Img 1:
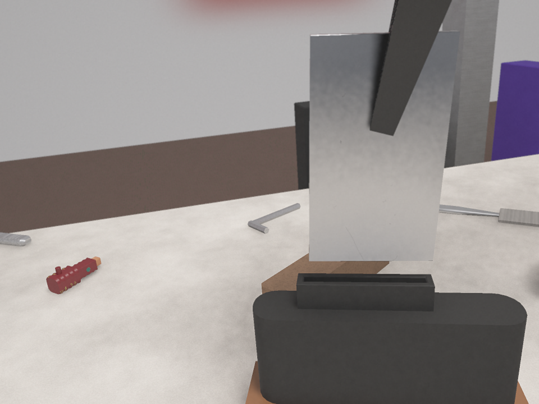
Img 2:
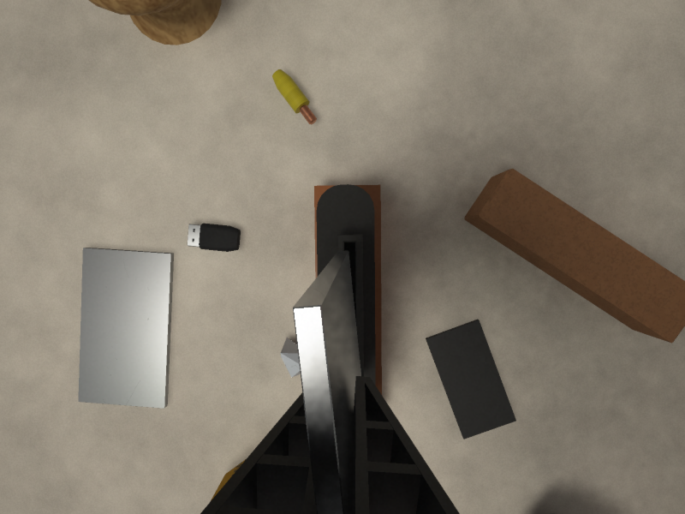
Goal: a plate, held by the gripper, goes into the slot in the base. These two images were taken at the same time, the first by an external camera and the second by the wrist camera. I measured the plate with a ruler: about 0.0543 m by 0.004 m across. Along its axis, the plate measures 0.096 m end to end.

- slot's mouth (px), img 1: (363, 279)
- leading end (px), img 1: (370, 259)
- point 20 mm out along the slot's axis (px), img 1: (363, 239)
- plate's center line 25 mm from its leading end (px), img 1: (373, 207)
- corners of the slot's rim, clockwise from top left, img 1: (303, 275), (425, 277), (427, 282), (303, 281)
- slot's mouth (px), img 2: (350, 310)
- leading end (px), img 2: (350, 322)
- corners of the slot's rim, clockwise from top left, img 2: (344, 242), (355, 241), (356, 377), (345, 377)
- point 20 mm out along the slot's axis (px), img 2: (349, 320)
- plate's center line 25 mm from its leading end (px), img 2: (347, 342)
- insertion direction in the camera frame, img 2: [0.03, -0.05, 1.00]
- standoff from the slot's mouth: 10 mm
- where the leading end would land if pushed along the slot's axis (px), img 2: (350, 317)
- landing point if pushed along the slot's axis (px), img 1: (369, 278)
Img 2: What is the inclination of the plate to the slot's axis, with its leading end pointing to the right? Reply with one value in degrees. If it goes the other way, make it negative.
+1
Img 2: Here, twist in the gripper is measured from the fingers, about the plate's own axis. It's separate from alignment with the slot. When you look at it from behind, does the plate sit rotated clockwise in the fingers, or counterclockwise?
counterclockwise
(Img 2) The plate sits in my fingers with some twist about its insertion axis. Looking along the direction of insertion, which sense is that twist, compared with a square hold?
Counterclockwise
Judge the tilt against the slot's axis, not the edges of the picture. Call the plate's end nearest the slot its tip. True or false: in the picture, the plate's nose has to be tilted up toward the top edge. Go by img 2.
False
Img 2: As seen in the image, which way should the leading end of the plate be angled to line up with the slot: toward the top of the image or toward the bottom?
bottom
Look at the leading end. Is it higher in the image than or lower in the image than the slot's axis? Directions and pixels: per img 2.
lower
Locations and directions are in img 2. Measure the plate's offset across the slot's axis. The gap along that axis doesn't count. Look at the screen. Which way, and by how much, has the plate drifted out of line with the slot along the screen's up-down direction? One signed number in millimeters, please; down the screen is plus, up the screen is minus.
+3 mm
